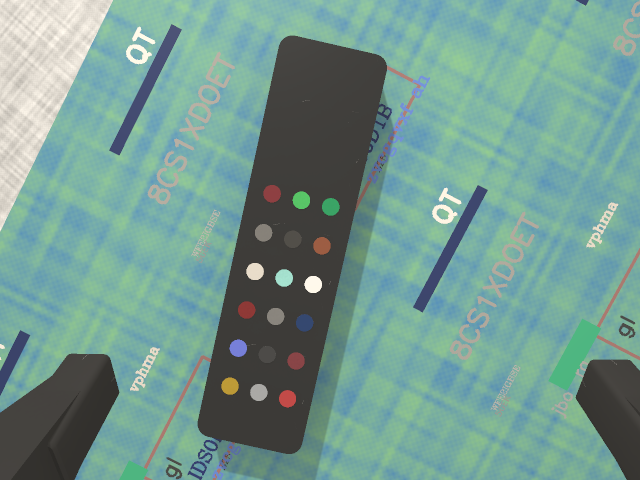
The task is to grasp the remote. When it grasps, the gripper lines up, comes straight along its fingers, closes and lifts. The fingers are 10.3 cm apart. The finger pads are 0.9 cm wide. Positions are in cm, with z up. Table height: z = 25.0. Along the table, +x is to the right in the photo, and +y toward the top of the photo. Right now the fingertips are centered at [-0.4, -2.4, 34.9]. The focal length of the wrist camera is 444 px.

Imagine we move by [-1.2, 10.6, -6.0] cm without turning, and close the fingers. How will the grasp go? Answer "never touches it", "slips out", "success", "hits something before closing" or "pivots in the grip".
never touches it

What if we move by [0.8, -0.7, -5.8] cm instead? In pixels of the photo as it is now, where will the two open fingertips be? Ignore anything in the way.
[213, 338] and [506, 341]

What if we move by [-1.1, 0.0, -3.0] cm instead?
[126, 338] and [482, 341]
